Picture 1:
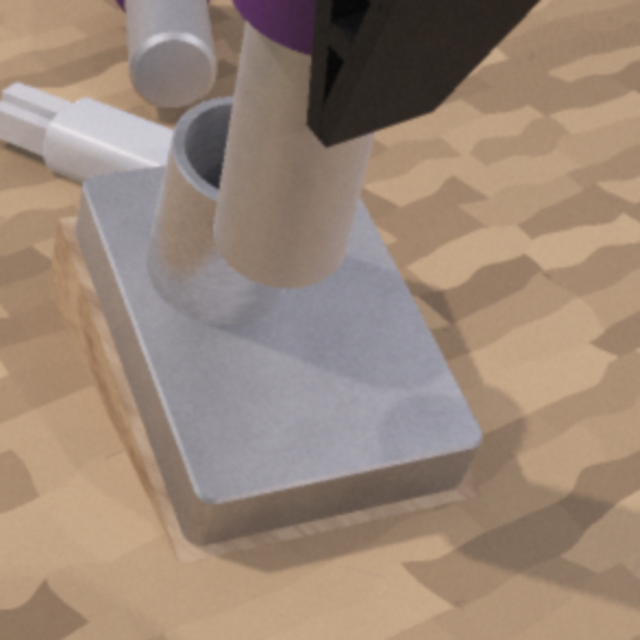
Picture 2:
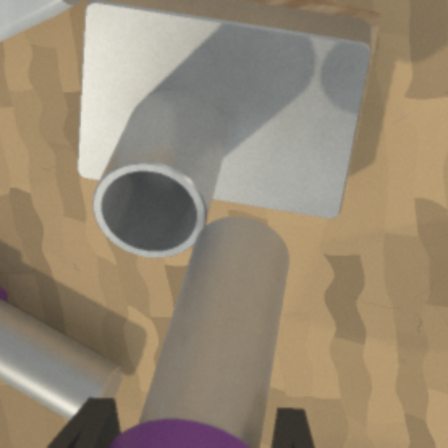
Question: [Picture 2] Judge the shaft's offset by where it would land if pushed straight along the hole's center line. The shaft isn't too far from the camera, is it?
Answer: Yes, it is.
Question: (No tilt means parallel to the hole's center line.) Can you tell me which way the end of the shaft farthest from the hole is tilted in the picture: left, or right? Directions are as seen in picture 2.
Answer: Left
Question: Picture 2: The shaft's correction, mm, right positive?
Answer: -19.4 mm
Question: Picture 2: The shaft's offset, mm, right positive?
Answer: 19.4 mm
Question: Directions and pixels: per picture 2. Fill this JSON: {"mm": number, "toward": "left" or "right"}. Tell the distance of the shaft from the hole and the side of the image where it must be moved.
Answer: {"mm": 19.4, "toward": "left"}
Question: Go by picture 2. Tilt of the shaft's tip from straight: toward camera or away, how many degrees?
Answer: Toward, 3°
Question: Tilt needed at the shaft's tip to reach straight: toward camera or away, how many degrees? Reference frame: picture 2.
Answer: Away, 3°
